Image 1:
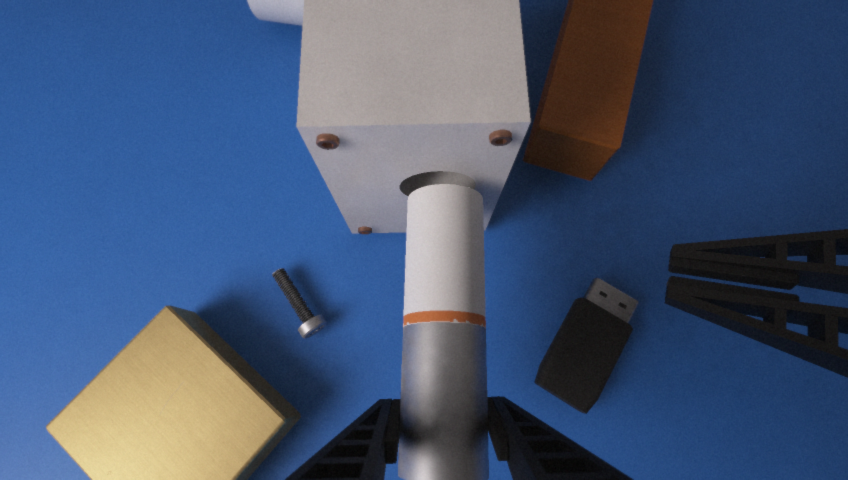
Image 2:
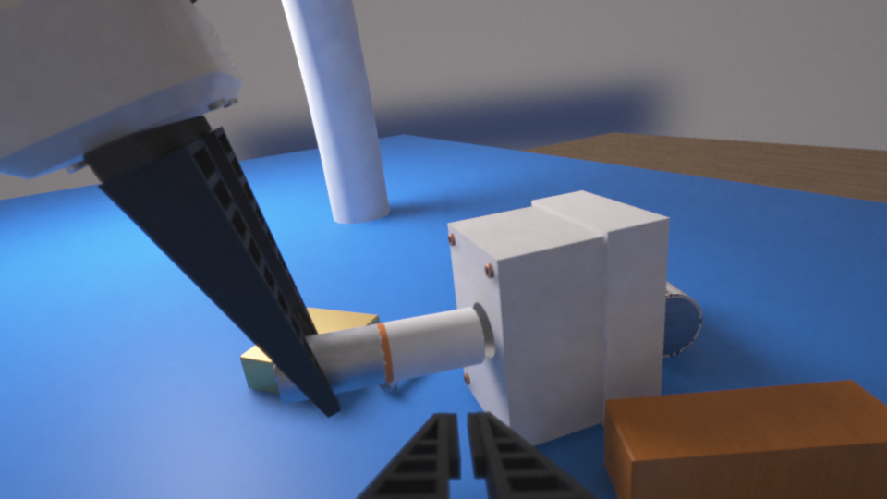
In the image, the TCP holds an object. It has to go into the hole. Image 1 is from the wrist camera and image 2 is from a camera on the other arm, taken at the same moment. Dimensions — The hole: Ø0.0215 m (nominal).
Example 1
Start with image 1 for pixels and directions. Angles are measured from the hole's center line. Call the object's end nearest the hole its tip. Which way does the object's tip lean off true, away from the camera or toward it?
Away

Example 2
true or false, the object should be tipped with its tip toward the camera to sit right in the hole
true

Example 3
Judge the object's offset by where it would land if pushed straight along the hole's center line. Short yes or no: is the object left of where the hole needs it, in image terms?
No

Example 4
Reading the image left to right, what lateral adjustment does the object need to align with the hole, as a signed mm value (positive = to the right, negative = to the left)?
-2.1 mm

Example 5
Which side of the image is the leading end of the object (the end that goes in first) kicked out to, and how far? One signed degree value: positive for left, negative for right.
-2°

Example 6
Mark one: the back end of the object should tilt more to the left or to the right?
right
